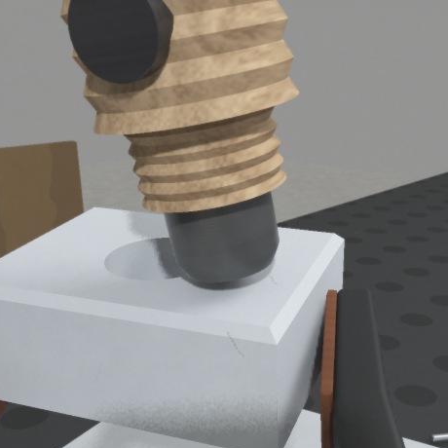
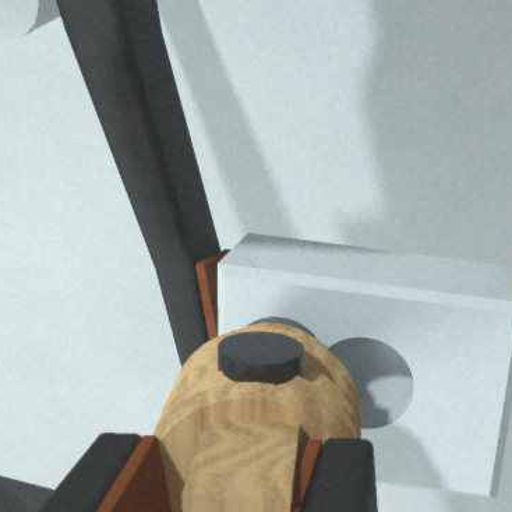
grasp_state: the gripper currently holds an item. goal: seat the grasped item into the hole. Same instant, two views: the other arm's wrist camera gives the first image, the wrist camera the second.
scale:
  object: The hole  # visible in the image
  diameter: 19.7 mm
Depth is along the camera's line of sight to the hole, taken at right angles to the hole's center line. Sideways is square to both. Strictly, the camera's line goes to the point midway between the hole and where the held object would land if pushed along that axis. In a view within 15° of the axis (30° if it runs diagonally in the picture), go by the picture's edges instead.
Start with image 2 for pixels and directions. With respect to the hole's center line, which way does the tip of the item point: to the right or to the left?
Left

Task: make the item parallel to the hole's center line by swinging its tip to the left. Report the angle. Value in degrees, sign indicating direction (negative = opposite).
-9
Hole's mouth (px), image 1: (160, 257)
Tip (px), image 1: (231, 264)
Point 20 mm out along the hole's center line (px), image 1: (149, 147)
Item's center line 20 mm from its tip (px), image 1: (204, 144)
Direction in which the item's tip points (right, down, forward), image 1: [0.16, 0.90, 0.40]
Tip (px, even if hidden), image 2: (278, 354)
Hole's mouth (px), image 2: (363, 384)
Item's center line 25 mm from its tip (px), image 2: (266, 414)
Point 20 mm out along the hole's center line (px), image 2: (345, 432)
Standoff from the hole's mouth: 3 mm
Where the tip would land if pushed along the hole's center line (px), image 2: (281, 348)
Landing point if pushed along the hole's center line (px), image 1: (231, 280)
